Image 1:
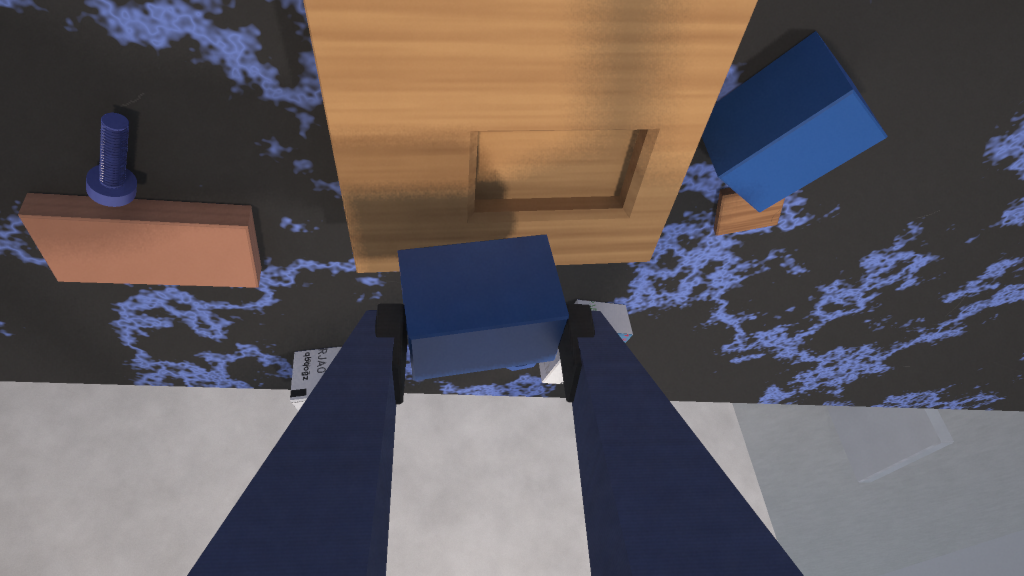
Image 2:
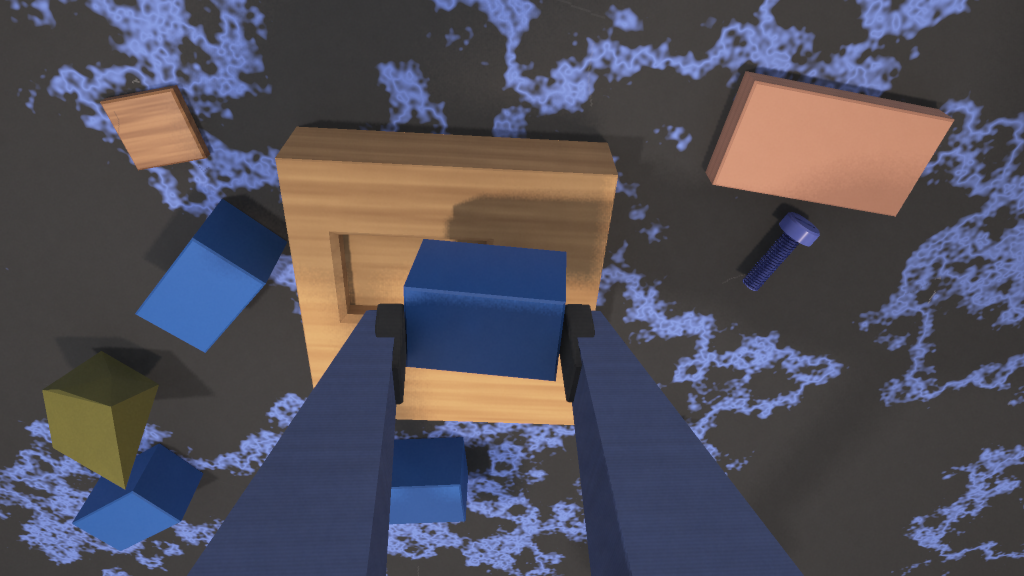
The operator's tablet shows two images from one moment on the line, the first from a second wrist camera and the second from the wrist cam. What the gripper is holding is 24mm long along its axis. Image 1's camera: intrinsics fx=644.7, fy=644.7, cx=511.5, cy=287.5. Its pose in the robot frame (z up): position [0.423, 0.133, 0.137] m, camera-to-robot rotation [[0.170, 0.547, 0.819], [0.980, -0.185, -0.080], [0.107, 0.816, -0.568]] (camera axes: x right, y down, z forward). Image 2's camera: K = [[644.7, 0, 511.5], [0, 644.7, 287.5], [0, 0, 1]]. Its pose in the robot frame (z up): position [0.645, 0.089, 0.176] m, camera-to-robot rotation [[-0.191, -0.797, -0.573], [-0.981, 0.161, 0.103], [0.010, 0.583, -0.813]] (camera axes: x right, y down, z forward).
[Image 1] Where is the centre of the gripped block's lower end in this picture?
[471, 267]

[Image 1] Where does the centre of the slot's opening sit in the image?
[557, 178]

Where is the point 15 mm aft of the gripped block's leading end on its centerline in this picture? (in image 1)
[481, 318]

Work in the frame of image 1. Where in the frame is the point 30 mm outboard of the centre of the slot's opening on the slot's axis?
[576, 273]

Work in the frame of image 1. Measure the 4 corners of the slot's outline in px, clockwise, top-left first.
[478, 137], [649, 135], [624, 213], [474, 218]

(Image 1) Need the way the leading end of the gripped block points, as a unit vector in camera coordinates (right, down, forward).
[-0.19, -0.84, 0.50]

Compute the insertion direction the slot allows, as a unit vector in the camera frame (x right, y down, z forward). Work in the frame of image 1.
[-0.11, -0.82, 0.57]

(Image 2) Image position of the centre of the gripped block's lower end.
[492, 282]

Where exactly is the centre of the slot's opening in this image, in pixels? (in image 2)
[413, 282]

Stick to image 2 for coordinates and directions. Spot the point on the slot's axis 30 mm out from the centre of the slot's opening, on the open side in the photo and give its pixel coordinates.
[400, 350]

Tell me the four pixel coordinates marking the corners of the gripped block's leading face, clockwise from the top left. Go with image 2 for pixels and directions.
[425, 239], [564, 252], [555, 323], [426, 310]

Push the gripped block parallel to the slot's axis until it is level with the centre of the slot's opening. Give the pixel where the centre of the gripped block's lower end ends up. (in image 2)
[493, 247]

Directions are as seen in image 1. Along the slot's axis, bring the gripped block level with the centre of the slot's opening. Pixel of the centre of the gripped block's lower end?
[467, 216]

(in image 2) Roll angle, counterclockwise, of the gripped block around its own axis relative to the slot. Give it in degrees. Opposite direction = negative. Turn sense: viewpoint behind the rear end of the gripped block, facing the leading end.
0.0

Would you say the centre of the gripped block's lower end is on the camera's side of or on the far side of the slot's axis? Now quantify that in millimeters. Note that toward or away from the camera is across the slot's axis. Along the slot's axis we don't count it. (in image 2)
15.3 mm to the camera's side

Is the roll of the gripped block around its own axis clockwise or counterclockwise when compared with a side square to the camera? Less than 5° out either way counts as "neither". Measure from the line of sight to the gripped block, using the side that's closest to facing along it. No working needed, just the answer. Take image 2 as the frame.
Counterclockwise

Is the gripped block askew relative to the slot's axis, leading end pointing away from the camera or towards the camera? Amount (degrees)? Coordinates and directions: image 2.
2.9° away

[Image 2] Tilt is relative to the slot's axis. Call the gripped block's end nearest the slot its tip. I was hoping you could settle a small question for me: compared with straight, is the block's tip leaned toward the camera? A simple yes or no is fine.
No

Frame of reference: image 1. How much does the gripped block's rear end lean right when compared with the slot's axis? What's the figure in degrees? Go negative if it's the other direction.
+4.6
